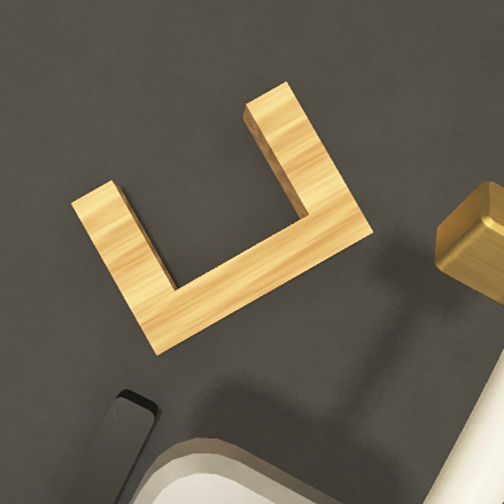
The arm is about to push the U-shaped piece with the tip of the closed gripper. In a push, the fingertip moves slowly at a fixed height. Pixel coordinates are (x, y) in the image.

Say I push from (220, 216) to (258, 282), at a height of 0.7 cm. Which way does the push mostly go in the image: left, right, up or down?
down

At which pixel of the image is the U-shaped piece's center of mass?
(230, 236)

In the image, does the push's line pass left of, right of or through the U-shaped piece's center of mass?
Through it

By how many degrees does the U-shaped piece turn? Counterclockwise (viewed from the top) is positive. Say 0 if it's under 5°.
0
